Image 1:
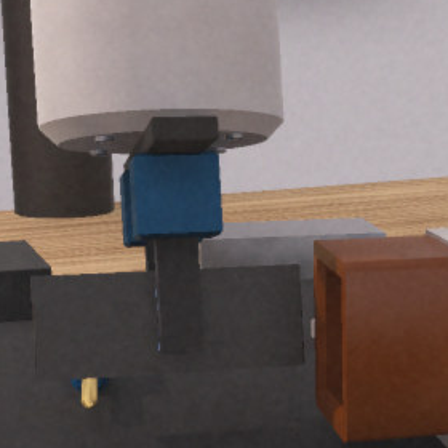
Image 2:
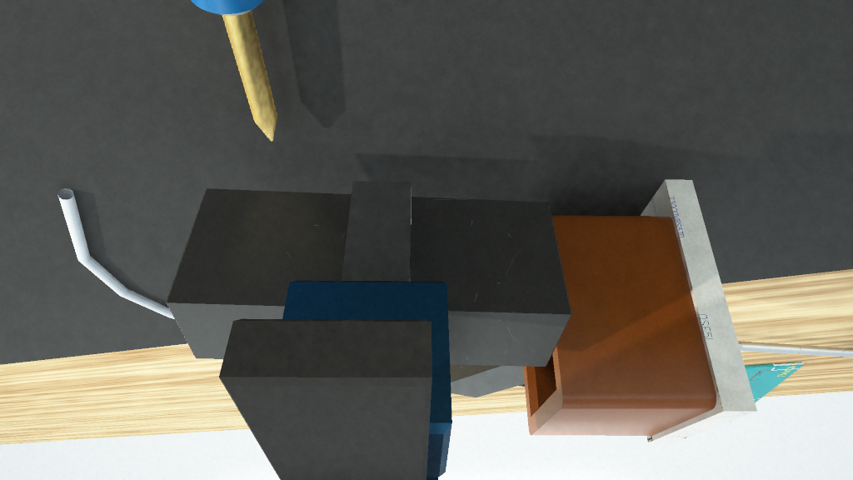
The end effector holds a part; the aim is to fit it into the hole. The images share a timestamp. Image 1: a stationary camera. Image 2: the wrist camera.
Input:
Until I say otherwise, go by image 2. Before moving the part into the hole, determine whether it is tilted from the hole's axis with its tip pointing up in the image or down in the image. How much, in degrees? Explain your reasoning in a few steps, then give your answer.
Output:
Tip at [548, 283]
50 mm back along its center line: [317, 276]
If it were straight, that would be at [319, 282]
The difference has a component of 5.7 px up in the image
At about 4.65 px/mm, that's 5.7 / 4.65 = 1.2 mm
Its back end leans asin(1.2 / 50) = 1° that way, so its tip points down in the image
So: Down, 1°
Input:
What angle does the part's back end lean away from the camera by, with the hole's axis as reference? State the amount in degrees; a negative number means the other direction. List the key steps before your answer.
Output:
If it were straight, the part would be seen about 77° from end-on
It's seen about 74° from end-on
Its back end leans 77 - 74 = 3° closer to the camera, so its tip points farther from the camera
So: -3
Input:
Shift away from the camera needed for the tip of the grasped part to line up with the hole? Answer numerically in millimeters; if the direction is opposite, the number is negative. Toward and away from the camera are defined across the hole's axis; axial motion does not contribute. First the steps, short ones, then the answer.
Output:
Image 2: tip at [548, 283], hole at [534, 328]
Image 1: tip at [297, 314], hole at [329, 338]
Let g be the gap along the axis, d the offset away from image 2's camera, and s the offset downward in image 2
s ≈ -10.8 mm
In image 2 it looks -3.2 mm out along the axis: 0.98 g + 0.21 d + 0.01 s = -3.2
In image 1 it looks -7.7 mm across the axis (down is positive): 0.58 d - 0.82 s = -7.7
Solving: g = 3.0 mm, d = -28.5 mm
So: 28.5
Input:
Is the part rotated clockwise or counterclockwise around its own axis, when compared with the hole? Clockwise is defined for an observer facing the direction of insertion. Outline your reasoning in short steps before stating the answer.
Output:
Across its tip, its midline runs from [539, 234] to [558, 340]
Matched to the hole, that would run from [542, 227] to [555, 346]
So it's rolled about 12° counterclockwise
So: Counterclockwise
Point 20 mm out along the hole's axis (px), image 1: [257, 343]
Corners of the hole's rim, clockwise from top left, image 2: [538, 245], [553, 382], [531, 408], [520, 287]
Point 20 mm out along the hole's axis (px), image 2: [460, 328]
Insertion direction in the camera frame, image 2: [1.00, 0.01, 0.02]
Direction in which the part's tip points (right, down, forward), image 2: [1.00, 0.04, 0.06]
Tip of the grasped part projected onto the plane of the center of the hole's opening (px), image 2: [561, 283]
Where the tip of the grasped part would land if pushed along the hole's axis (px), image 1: [307, 313]
